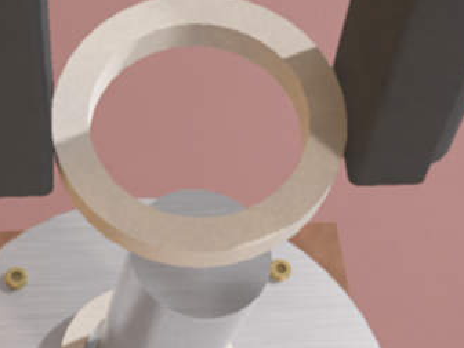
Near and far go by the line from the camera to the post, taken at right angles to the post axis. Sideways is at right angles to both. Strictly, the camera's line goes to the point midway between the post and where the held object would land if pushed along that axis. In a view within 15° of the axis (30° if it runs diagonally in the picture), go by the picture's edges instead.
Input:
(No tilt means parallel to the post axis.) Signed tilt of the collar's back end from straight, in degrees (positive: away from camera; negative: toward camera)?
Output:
-6°

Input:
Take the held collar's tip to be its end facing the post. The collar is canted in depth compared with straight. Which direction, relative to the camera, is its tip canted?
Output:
Away from the camera

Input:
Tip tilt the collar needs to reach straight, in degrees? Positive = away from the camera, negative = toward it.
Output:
-6°

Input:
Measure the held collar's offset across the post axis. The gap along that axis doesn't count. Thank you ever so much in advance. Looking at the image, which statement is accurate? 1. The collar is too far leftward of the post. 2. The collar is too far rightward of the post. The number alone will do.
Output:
1

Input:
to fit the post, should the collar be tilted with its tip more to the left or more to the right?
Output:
left

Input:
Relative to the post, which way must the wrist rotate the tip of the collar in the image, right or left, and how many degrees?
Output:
Left, 5 degrees
